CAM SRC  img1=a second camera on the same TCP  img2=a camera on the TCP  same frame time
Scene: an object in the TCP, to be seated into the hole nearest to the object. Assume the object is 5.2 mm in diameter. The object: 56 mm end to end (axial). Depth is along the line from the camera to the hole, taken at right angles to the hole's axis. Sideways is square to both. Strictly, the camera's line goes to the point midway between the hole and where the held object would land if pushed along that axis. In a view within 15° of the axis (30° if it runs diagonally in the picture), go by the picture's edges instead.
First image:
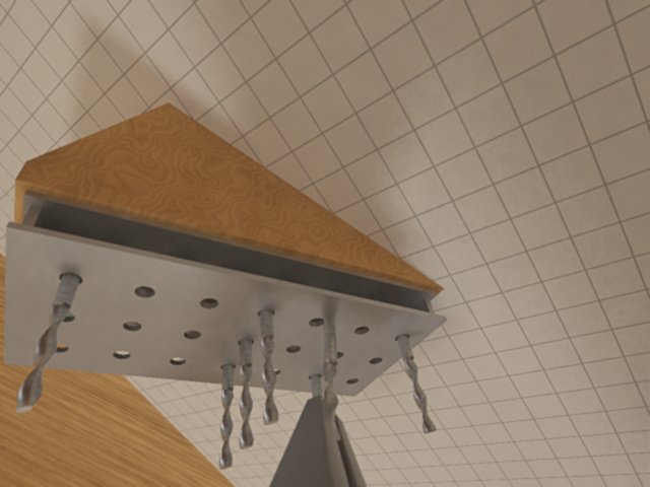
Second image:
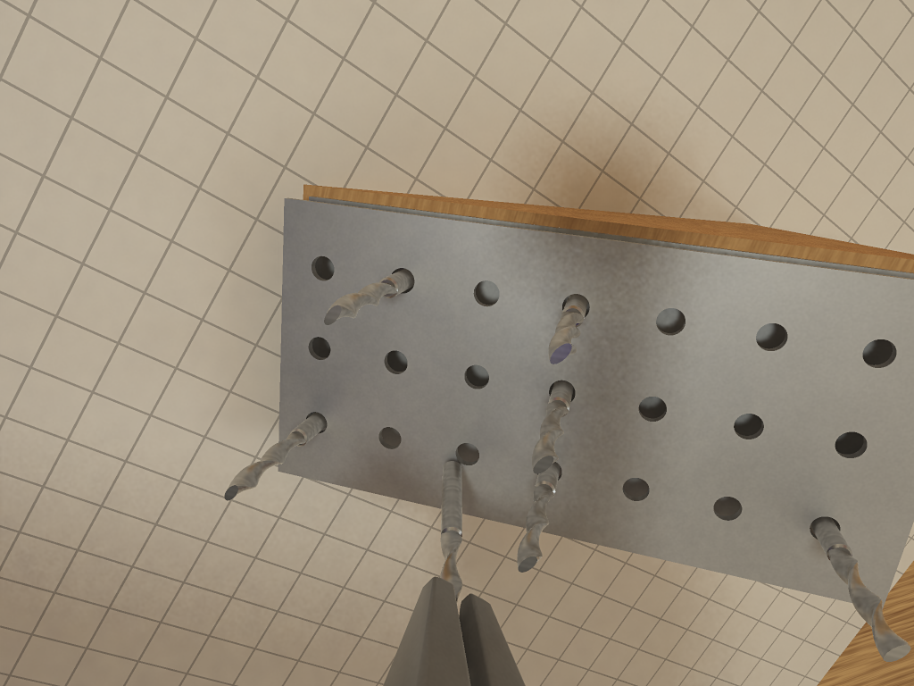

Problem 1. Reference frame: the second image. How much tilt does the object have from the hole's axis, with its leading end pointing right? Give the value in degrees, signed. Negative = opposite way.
-18

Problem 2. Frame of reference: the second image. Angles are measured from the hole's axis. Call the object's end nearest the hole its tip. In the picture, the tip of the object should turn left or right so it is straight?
right

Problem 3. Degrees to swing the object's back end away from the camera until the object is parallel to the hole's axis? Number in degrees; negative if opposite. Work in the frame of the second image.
-7

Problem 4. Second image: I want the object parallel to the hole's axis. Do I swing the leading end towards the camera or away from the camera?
away

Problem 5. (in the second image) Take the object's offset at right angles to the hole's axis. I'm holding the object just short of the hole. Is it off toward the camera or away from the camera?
It's off away from the camera.

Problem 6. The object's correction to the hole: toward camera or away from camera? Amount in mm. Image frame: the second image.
Toward camera, 5.3 mm.

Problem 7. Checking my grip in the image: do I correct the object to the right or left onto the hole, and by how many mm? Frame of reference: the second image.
Right, 1.9 mm

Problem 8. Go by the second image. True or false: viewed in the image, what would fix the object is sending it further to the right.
True
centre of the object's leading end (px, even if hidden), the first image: [329, 320]
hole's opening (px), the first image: [316, 322]
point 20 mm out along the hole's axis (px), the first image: [323, 367]
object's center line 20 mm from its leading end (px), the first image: [330, 354]
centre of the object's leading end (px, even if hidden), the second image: [452, 467]
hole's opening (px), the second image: [467, 454]
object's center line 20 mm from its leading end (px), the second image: [451, 520]
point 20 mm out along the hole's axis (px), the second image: [448, 488]
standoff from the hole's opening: 0.8 mm
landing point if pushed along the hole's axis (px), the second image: [453, 465]
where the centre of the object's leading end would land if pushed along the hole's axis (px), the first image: [329, 318]

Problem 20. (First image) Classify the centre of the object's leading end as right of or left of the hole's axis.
right

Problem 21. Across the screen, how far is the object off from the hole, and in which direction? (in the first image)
5.4 mm to the right

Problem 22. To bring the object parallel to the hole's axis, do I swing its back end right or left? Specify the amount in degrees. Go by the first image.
6° right

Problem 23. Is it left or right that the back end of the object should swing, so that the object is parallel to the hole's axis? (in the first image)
right
